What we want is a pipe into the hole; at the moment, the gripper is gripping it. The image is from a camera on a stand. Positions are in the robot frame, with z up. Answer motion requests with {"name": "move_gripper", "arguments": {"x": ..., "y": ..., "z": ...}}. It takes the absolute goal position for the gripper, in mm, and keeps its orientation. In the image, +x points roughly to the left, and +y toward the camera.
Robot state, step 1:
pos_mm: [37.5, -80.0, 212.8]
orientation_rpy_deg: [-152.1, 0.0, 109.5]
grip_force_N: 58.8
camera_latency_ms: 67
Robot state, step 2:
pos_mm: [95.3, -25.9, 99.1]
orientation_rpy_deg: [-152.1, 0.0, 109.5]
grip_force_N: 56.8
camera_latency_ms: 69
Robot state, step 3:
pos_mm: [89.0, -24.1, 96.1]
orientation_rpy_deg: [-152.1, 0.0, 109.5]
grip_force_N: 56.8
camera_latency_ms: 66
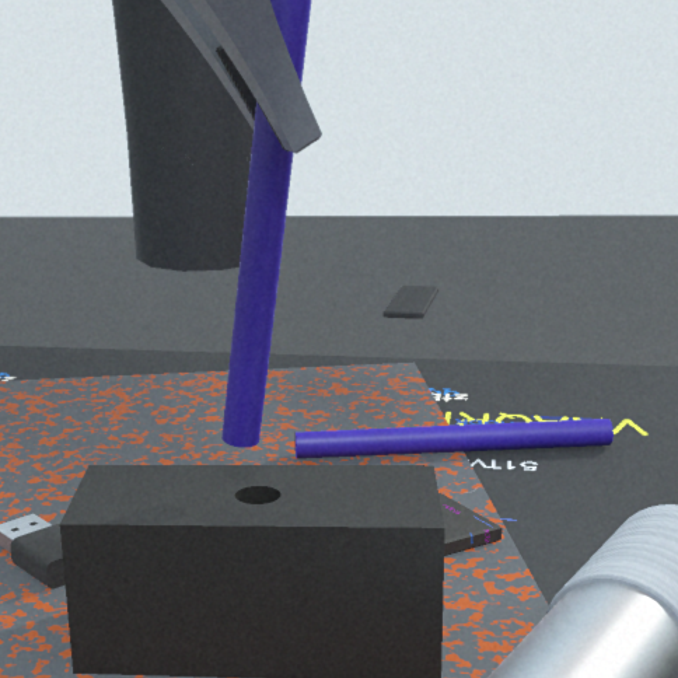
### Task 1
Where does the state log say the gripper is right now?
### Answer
[89.0, -24.1, 96.1]
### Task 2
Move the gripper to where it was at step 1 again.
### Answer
{"name": "move_gripper", "arguments": {"x": 37.5, "y": -80.0, "z": 212.8}}
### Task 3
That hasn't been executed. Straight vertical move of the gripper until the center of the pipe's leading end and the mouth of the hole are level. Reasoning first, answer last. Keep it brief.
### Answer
Now at [89.0, -24.1, 96.1]
Move by [0.0, 0.0, -11.3]
x: 89.0 + 0.0 = 89.0
y: -24.1 + 0.0 = -24.1
z: 96.1 - 11.3 = 84.8
So: {"name": "move_gripper", "arguments": {"x": 89.0, "y": -24.1, "z": 84.8}}
